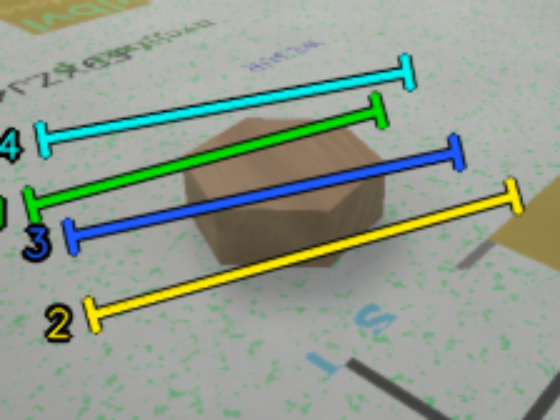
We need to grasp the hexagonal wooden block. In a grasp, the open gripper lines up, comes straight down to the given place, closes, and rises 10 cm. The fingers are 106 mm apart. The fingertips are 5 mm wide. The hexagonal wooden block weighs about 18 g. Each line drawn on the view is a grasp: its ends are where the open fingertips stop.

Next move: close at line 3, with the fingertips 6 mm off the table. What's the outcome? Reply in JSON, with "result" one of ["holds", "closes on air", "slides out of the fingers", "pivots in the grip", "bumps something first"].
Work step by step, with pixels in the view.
Open fingertips: (71, 236) and (456, 152)
Way in: clear.
The fingers overlap it by 10 mm from their tips.
Width at the pads: 45 mm
Once gripped, the pads press on it about 5° from head-on.
Weight: about 18 g
Center of mass: (284, 186), 1 mm horizontally from the middle of where it's gripped
The pads can hold that.
Answer: {"result": "holds"}
